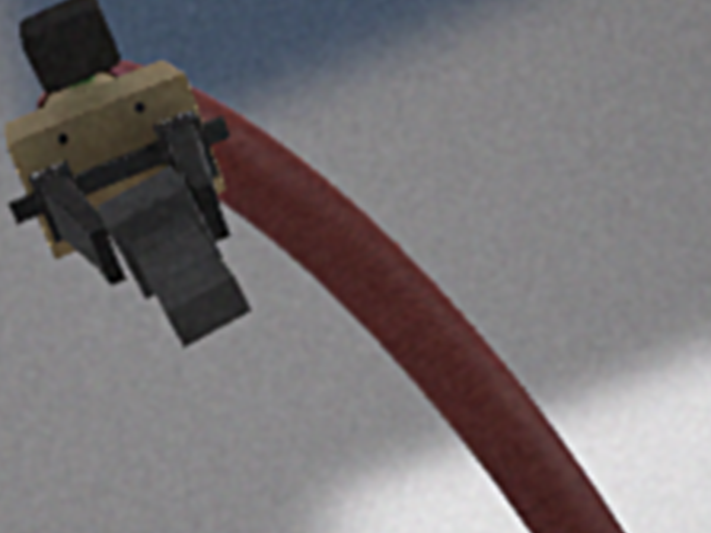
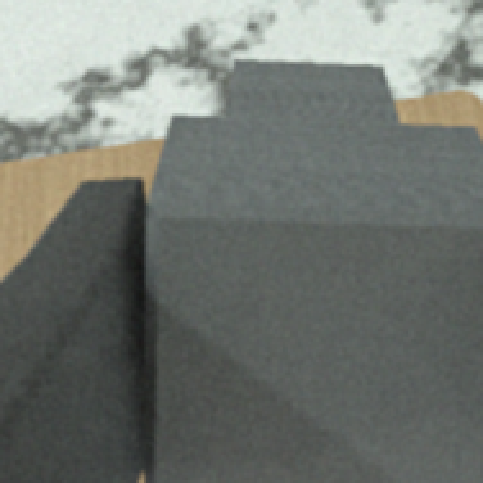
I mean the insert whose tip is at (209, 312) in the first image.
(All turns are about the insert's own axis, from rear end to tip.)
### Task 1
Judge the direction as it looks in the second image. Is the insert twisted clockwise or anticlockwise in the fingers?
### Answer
clockwise
